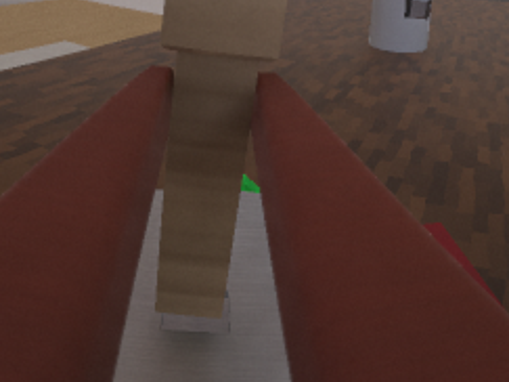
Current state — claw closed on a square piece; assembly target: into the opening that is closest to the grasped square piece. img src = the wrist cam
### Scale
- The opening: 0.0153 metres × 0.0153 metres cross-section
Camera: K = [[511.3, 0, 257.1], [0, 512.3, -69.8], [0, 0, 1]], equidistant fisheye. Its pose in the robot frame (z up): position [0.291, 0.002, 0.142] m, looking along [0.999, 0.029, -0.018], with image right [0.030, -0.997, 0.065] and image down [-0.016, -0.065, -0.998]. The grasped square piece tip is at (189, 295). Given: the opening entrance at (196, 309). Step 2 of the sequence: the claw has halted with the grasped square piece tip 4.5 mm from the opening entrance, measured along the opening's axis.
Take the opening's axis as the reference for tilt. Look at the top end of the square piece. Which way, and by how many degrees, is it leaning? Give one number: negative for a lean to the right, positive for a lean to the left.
-4°
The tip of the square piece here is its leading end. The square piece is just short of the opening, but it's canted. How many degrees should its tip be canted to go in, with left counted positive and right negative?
-4°
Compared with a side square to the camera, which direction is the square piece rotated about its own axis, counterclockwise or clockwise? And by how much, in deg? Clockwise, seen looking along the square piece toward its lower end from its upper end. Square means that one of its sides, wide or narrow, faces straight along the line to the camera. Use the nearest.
Counterclockwise, 1°
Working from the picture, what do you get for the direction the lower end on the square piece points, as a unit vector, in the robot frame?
[0.00, 0.07, -1.00]
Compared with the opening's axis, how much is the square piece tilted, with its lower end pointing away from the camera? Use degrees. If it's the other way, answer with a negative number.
1
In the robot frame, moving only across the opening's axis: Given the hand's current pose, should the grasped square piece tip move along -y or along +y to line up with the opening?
-y
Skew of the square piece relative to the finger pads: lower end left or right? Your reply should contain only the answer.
Left
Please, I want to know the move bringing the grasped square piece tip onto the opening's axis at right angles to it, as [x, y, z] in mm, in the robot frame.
[-0.1, -1.6, 0.0]
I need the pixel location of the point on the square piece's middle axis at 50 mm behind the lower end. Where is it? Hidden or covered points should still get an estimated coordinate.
(211, 101)
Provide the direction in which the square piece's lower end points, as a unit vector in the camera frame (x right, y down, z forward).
[-0.13, 0.99, 0.02]
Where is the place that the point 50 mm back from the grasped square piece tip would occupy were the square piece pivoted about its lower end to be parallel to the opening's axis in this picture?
(194, 99)
